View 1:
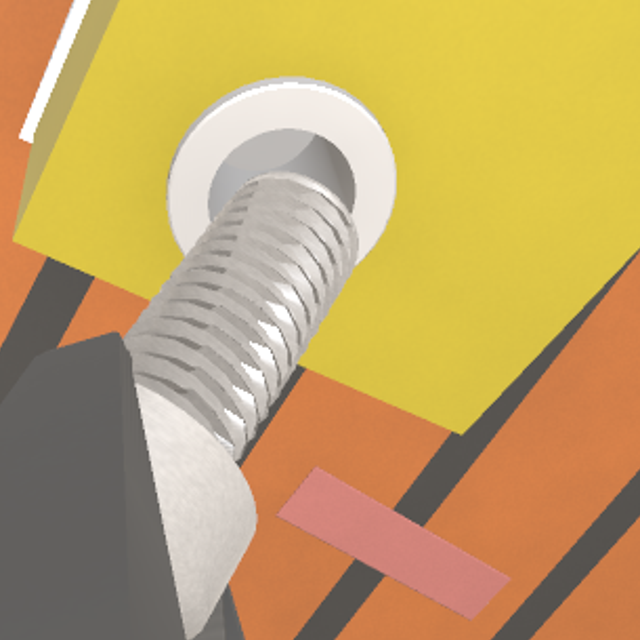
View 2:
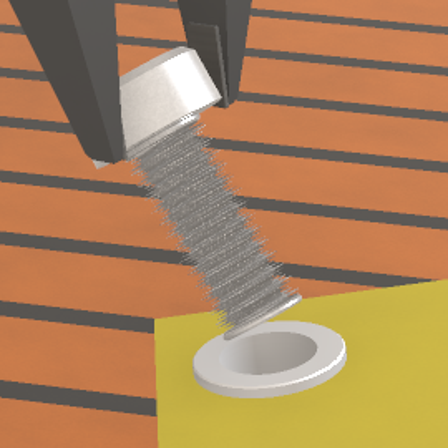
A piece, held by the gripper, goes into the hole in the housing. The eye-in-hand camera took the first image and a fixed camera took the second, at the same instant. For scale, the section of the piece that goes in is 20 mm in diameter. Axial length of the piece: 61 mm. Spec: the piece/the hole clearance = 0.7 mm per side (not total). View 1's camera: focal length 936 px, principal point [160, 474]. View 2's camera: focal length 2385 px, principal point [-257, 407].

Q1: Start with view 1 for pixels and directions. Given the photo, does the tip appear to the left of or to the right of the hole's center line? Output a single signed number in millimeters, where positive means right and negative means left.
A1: 0.7
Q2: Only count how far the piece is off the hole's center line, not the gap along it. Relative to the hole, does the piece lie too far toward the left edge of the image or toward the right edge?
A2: It lies too far toward the right edge.
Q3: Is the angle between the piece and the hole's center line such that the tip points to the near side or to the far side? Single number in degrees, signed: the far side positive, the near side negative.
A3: -1
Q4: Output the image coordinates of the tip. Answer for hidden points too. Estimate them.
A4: [293, 231]
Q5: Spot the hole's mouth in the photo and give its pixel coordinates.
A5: [281, 201]
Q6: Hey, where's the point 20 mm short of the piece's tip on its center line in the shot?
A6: [233, 321]
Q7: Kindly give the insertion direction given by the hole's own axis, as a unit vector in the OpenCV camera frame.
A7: [-0.02, -0.68, 0.73]
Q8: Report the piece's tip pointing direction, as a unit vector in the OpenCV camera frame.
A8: [0.46, -0.71, 0.53]
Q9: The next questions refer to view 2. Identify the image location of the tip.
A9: [264, 320]
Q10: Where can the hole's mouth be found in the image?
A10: [268, 352]
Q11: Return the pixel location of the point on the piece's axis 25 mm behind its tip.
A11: [208, 221]
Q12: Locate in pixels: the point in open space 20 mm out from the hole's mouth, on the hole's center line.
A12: [257, 270]
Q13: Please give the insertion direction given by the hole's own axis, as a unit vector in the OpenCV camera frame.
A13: [0.21, 0.89, 0.41]
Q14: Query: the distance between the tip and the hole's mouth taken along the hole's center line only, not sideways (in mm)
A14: 8.3 mm
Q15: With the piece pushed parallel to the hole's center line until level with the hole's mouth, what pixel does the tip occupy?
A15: [268, 354]
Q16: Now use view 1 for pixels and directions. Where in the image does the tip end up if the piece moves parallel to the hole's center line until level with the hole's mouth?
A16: [287, 203]
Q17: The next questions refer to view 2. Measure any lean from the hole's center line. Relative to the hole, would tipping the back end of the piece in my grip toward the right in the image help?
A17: Yes
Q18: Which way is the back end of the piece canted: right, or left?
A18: It's canted left.
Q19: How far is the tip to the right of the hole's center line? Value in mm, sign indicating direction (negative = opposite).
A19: 0.1
